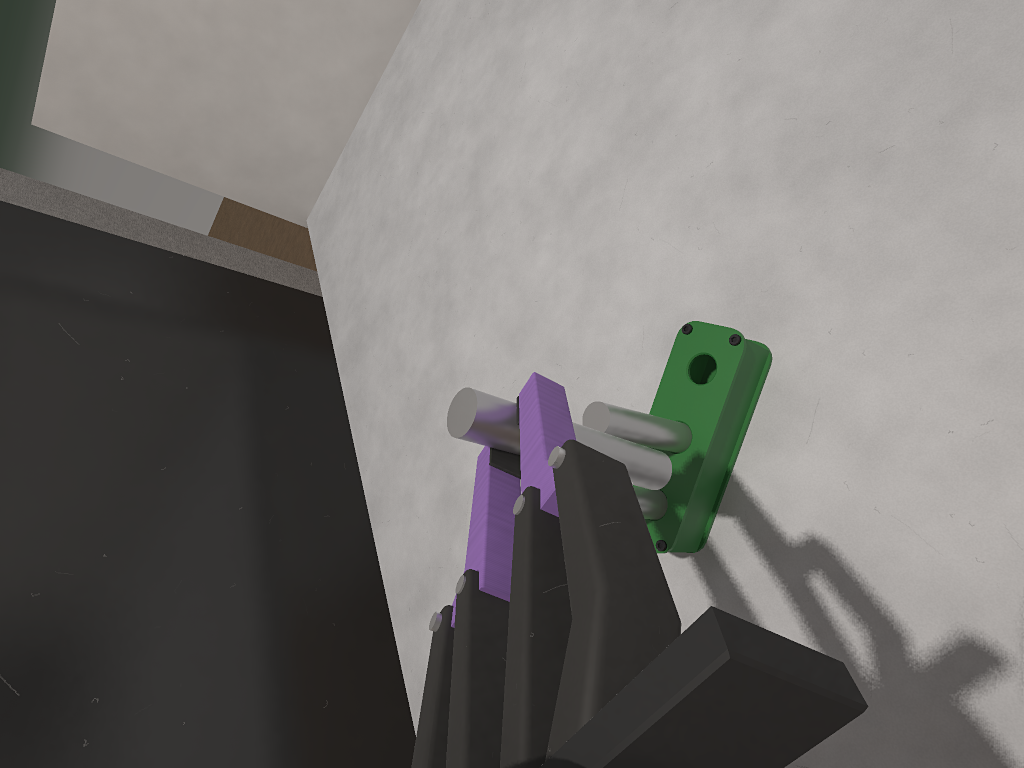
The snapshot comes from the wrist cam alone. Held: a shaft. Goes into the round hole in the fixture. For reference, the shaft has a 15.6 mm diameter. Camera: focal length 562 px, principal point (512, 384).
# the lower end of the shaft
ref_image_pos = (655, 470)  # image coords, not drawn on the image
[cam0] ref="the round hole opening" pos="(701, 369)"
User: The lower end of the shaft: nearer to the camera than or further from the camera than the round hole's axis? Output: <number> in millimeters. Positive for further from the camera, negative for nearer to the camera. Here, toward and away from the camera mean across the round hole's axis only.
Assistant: -31.4

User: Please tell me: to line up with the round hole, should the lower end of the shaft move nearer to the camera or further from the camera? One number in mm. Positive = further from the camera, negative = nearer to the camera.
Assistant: 31.4

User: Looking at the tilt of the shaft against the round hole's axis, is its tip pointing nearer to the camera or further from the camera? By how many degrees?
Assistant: 5 degrees nearer

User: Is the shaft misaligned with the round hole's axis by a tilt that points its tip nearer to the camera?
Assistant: Yes

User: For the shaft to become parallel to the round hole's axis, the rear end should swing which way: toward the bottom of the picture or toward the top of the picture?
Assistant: Down
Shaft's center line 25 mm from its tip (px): (613, 457)
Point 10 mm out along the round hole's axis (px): (690, 364)
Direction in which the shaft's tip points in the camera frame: [0.77, 0.27, 0.58]
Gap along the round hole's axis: 61.9 mm
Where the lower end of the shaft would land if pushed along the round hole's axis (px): (731, 481)
